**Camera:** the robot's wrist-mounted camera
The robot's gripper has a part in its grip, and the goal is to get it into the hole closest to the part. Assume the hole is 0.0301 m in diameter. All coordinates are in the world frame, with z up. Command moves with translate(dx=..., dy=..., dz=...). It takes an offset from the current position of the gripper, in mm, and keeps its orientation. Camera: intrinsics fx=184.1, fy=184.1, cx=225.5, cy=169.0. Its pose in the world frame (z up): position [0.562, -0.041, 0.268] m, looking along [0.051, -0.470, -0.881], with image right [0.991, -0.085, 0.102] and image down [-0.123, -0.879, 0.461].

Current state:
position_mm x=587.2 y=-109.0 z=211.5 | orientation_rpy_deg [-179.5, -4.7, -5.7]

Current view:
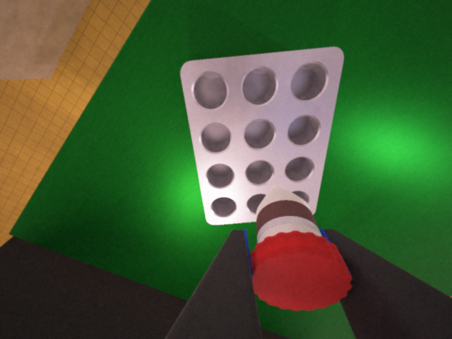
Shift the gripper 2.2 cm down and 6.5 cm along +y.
translate(dx=0.0, dy=65.0, dz=-22.0)

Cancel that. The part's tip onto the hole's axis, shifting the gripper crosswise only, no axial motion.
translate(dx=4.5, dy=7.4, dz=0.4)
